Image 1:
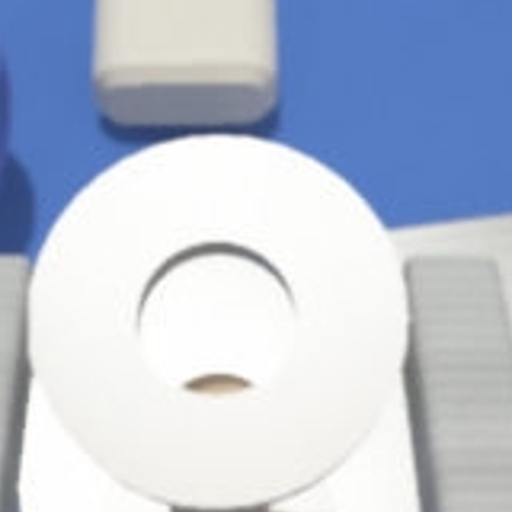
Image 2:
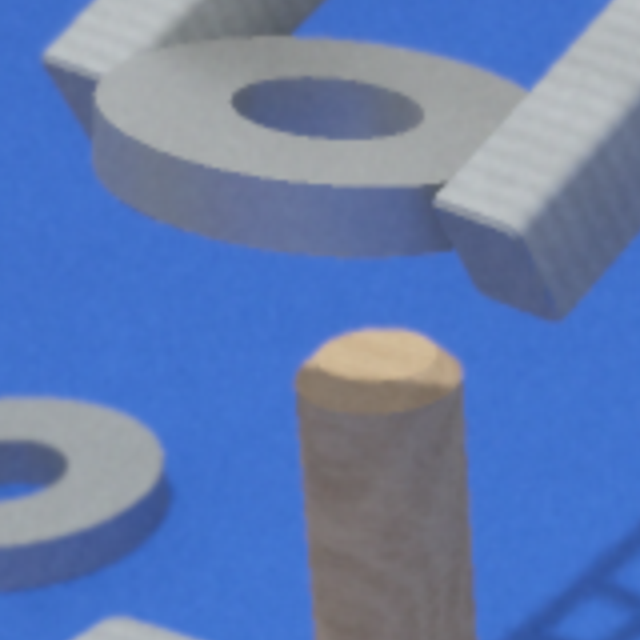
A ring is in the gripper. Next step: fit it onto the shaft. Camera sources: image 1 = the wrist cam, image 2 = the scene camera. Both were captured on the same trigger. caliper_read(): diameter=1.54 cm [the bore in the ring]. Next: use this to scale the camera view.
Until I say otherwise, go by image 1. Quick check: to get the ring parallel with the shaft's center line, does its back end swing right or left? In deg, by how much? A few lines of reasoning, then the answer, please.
Leading end at (218, 330)
10 mm back along its center line: (214, 306)
If it were straight, that would be at (218, 292)
The difference has a component of 4.1 px left
At about 10.81 px/mm, that's 4.1 / 10.81 = 0.4 mm
Its back end leans asin(0.4 / 10) = 2° that way, so its leading end points right
So: 2 degrees right
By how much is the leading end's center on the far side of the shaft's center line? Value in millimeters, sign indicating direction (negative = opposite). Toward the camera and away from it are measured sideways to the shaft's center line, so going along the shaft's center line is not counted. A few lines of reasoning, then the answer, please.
Image 1: leading end at (218, 330), shaft at (218, 424)
Image 2: leading end at (323, 177), shaft at (377, 355)
Let g be the gap along the axis, d the offset away from image 1's camera, and s the offset to the right in image 1
s ≈ 0.0 mm
In image 1 it looks 9.3 mm out along the axis: 0.29 g + 0.96 d = 9.3
In image 2 it looks 14.6 mm out along the axis: 0.9 g - 0.29 d + 0.32 s = 14.6
Solving: g = 17.6 mm, d = 4.4 mm
So: 4.4
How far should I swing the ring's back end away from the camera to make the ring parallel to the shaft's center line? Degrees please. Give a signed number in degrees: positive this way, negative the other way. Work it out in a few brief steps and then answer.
Leading end at (218, 330)
10 mm back along its center line: (214, 306)
If it were straight, that would be at (218, 292)
The difference has a component of 13.4 px towards the camera
At about 10.02 px/mm, that's 13.4 / 10.02 = 1.3 mm
Its back end leans asin(1.3 / 10) = 7° that way, so its leading end points away from the camera
So: 7
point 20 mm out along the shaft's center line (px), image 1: (218, 365)
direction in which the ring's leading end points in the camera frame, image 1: [-0.01, 0.13, 0.99]
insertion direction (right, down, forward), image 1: [-0.04, 0.26, 0.96]
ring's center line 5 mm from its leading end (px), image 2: (327, 118)
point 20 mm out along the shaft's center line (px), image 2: (362, 133)
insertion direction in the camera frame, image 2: [-0.01, 0.88, 0.47]
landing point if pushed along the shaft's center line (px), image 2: (337, 373)
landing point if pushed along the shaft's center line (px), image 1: (218, 385)
